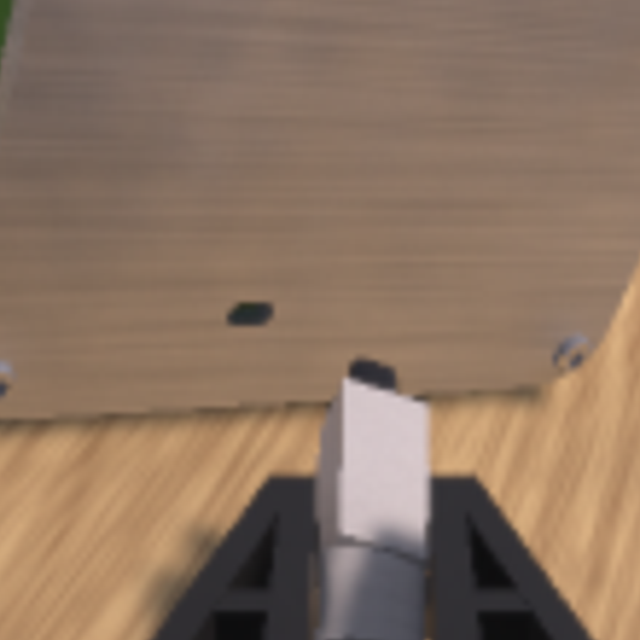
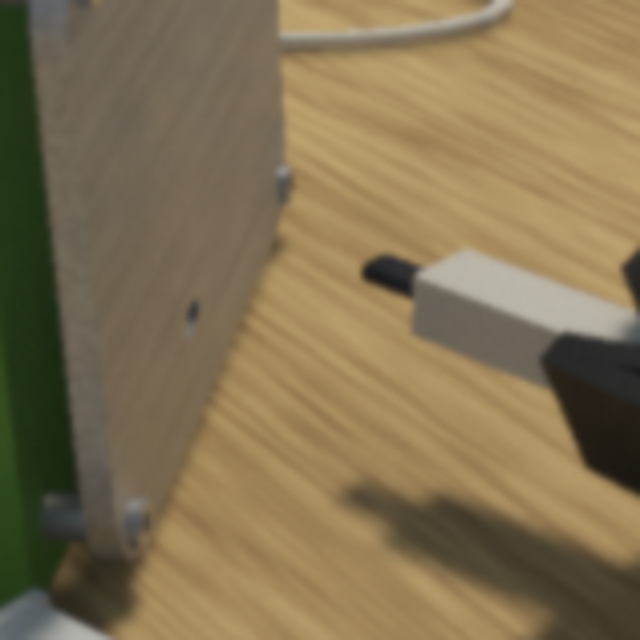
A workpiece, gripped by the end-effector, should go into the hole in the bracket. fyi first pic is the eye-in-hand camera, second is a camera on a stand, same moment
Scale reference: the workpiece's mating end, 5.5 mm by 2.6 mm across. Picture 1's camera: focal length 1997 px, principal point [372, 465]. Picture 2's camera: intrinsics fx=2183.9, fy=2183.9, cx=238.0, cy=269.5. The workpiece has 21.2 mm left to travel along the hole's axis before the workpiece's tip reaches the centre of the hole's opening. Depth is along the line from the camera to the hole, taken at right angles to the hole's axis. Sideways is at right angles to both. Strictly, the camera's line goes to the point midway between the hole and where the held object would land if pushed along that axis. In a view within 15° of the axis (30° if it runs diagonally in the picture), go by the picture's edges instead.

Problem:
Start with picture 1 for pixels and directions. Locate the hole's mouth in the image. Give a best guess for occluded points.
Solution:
[250, 314]
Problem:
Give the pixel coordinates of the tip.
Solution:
[372, 371]
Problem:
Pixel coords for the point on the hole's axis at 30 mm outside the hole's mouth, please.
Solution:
[379, 469]
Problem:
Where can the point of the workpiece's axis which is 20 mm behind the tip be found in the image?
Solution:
[372, 479]
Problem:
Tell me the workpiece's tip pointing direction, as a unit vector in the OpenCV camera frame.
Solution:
[0.00, -0.58, 0.82]
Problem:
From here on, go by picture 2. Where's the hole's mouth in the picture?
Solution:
[192, 317]
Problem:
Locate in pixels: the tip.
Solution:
[374, 266]
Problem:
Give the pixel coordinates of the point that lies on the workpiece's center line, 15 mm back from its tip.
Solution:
[481, 308]
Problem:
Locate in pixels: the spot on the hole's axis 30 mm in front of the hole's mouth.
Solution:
[451, 330]
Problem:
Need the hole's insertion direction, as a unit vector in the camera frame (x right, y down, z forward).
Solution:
[-0.98, -0.04, 0.21]
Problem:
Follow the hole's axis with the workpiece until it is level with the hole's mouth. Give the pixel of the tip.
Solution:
[192, 259]
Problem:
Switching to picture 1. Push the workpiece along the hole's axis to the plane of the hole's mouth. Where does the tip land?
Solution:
[280, 266]
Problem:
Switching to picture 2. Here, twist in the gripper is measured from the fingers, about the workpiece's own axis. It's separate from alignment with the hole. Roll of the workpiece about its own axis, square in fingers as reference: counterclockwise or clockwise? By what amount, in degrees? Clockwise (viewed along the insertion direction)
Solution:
Hard to tell from this view: somewhere between 33° clockwise and 6° counterclockwise. A closer look or another angle would help.
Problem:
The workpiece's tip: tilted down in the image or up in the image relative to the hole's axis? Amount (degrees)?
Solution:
16° up
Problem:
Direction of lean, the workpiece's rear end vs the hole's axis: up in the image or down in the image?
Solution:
Down
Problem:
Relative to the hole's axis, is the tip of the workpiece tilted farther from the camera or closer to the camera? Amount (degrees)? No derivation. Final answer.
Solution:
27° farther
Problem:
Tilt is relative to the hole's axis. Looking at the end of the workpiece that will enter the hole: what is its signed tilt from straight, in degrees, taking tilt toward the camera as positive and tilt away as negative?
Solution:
-27°
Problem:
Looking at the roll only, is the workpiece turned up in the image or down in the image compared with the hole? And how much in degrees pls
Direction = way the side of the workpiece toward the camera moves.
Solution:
Can't tell exactly from this view: somewhere between 11° up and 28° down. A closer look or another angle would help.
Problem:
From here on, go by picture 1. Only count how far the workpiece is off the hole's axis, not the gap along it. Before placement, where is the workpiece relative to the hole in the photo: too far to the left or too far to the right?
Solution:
It's too far to the right.
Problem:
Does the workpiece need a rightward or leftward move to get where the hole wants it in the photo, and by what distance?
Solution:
Leftward, 6.3 mm
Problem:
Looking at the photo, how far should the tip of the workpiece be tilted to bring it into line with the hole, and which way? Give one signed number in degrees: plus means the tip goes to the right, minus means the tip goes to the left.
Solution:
-21°
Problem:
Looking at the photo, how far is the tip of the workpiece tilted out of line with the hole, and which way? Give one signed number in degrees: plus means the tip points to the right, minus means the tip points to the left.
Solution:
21°
